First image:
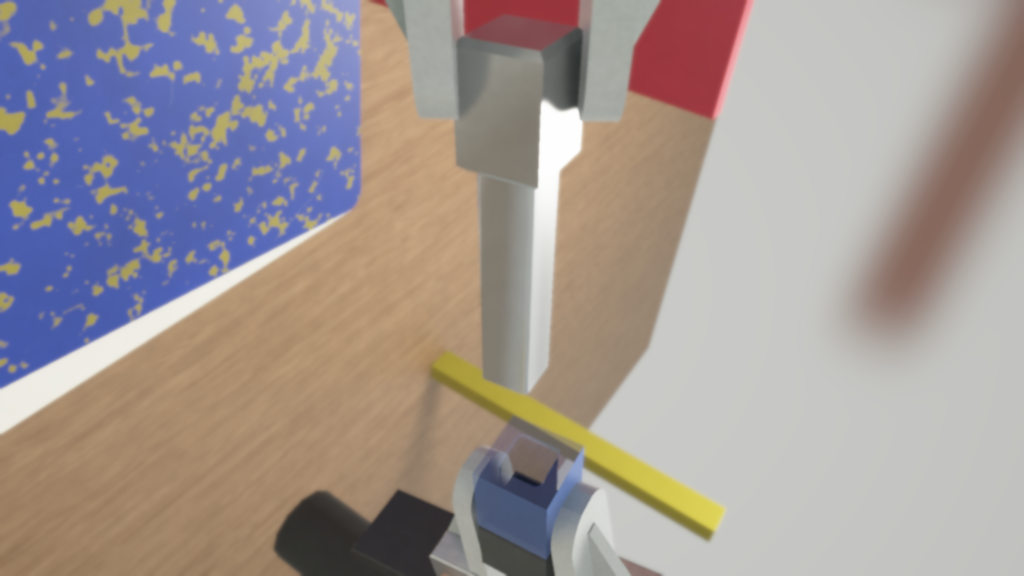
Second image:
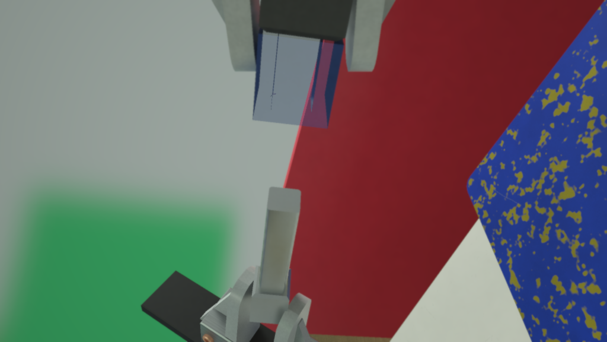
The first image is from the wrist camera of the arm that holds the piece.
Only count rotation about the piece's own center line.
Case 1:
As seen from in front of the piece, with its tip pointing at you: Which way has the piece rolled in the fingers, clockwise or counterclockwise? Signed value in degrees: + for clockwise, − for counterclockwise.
-28
